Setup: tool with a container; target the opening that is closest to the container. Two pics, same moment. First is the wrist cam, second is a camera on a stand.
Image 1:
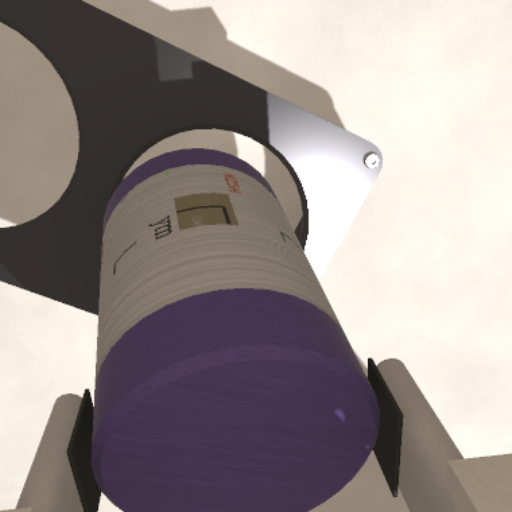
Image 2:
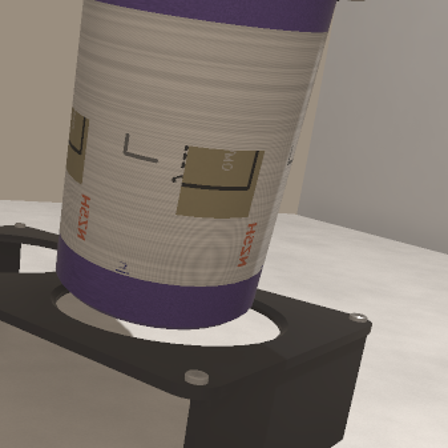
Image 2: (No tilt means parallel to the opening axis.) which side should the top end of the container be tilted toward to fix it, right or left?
left
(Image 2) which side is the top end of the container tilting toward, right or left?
right
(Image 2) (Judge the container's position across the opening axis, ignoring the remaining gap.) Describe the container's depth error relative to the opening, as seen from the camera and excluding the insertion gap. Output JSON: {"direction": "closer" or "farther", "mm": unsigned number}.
{"direction": "farther", "mm": 3}
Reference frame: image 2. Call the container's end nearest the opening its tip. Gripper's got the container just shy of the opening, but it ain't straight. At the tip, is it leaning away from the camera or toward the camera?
Away
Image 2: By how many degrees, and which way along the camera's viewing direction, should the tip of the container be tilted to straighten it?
12° toward the camera
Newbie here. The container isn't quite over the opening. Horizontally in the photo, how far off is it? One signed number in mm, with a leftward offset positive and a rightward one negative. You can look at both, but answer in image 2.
+6 mm
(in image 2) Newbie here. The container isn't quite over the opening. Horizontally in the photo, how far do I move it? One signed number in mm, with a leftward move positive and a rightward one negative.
-6 mm
